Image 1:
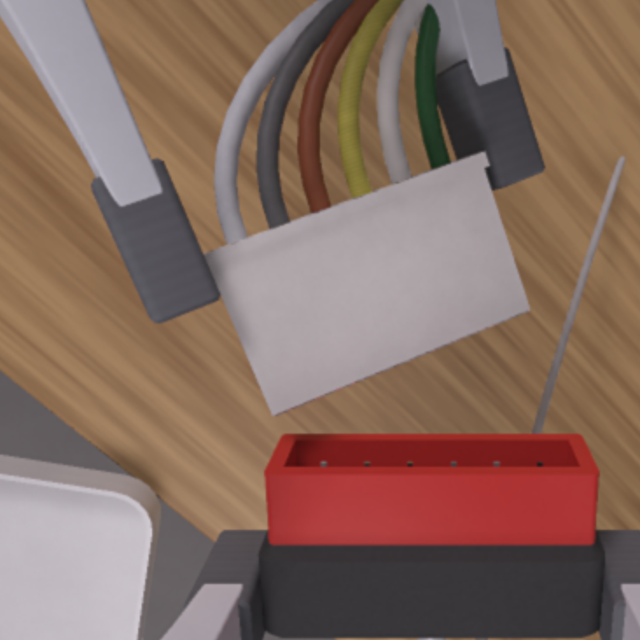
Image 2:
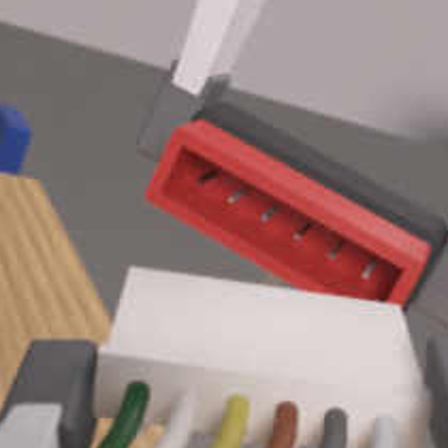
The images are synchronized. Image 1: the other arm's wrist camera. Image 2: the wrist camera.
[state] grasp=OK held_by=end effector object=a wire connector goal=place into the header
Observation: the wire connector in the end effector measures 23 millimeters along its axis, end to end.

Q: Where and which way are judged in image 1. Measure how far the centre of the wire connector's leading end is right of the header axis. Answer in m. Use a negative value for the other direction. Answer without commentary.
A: -0.004

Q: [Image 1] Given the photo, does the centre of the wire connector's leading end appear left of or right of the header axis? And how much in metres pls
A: Left, 0.004 m

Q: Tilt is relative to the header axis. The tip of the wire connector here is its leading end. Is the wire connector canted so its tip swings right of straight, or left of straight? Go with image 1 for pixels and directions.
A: Right

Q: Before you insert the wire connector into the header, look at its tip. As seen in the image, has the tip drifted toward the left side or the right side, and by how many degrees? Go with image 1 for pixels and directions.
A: The right side, 19 degrees

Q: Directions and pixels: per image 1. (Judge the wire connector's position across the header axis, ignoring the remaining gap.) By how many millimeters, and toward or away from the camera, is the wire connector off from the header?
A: 8 mm away from the camera.

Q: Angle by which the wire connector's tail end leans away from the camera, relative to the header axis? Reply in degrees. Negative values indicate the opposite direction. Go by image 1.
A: 3

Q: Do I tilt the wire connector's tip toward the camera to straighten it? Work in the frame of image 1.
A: No.

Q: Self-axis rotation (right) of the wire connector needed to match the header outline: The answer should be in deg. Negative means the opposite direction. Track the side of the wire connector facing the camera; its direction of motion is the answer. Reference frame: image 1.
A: -15

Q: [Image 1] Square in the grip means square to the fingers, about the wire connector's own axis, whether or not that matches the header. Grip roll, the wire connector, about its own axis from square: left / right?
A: Left
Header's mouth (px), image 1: [431, 452]
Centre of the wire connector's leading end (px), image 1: [400, 357]
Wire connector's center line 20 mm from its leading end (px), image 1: [350, 225]
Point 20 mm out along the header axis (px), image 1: [431, 312]
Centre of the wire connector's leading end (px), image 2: [261, 311]
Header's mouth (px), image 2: [278, 229]
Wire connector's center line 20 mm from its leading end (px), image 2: [262, 392]
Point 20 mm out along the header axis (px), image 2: [238, 265]
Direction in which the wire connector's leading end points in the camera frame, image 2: [0.00, -0.31, 0.95]
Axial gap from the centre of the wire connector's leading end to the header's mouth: 0.011 m
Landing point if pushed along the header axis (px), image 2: [281, 287]
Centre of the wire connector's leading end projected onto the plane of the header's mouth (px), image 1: [400, 429]

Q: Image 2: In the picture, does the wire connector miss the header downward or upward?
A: It misses downward in the picture.

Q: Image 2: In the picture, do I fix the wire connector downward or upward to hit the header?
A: Fix it upward in the picture.

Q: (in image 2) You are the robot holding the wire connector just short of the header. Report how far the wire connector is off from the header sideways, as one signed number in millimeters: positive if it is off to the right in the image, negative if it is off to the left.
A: +1 mm

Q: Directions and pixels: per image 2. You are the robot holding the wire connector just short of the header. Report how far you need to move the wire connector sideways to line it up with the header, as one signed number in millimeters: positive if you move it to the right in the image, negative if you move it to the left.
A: -1 mm
